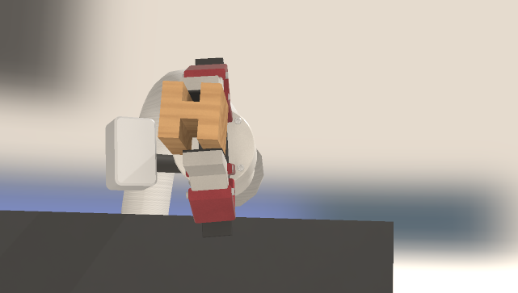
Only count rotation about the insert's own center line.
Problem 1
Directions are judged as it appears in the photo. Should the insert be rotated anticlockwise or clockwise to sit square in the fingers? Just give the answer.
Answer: Anticlockwise
